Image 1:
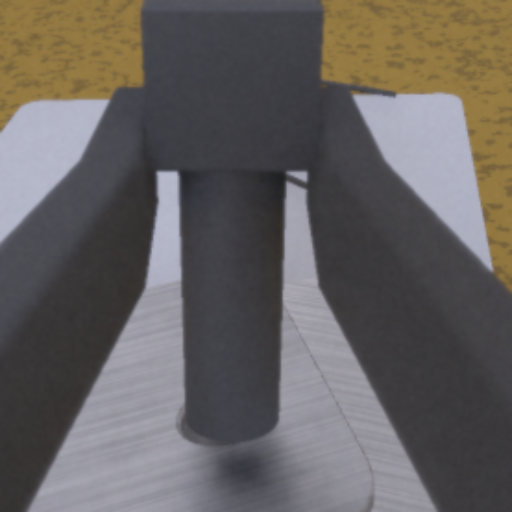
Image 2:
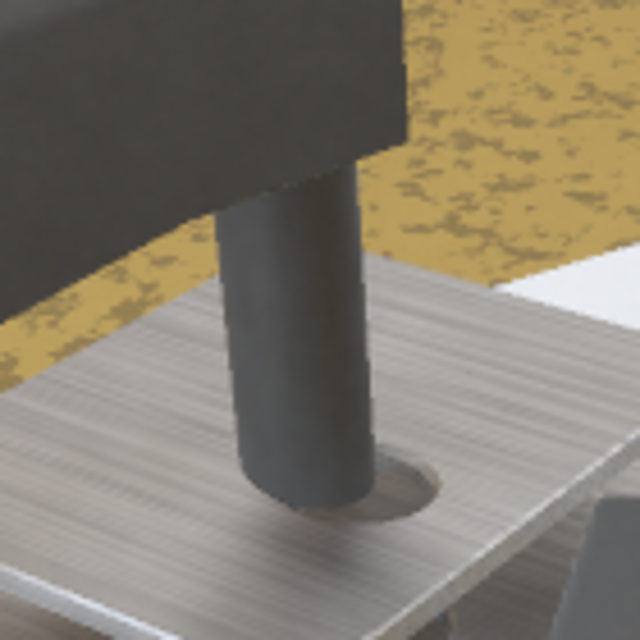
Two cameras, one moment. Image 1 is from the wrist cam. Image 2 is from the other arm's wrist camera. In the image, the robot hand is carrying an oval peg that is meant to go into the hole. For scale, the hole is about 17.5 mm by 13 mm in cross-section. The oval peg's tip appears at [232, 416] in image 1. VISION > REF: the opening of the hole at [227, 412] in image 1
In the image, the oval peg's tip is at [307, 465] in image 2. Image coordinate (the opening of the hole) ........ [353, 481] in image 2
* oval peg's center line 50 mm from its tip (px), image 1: [232, 161]
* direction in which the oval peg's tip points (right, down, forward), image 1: [0.00, 0.90, 0.43]
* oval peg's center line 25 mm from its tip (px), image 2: [288, 239]
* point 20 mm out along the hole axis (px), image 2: [326, 304]
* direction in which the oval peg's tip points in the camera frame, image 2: [-0.05, 0.80, 0.60]
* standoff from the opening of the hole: 4.8 mm
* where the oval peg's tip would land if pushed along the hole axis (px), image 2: [314, 506]
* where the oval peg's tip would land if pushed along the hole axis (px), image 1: [234, 435]
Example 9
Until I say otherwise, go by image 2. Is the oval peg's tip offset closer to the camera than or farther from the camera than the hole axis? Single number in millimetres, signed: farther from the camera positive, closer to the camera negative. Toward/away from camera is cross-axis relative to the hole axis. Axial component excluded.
-3.7
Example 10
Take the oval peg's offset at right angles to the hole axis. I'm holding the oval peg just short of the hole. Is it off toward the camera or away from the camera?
It's off toward the camera.
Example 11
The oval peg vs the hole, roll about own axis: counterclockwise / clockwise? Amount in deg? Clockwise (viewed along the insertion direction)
clockwise, 16°
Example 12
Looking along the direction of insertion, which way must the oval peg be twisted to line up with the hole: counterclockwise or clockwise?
counterclockwise
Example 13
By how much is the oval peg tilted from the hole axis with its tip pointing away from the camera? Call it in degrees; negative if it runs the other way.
4
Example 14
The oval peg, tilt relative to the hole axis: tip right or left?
left
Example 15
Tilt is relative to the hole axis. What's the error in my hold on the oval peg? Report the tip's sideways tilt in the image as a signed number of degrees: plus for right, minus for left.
-4°
